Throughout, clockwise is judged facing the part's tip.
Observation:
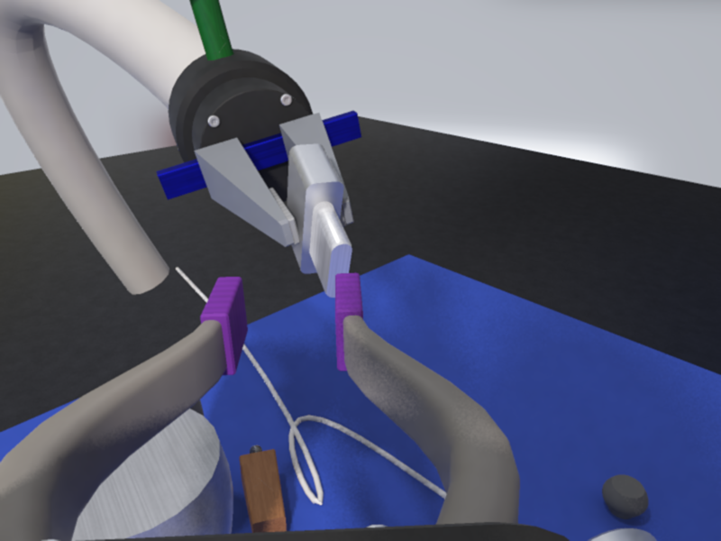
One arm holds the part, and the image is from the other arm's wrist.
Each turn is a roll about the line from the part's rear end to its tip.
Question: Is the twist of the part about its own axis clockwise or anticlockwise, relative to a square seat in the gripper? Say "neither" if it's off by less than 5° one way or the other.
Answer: clockwise
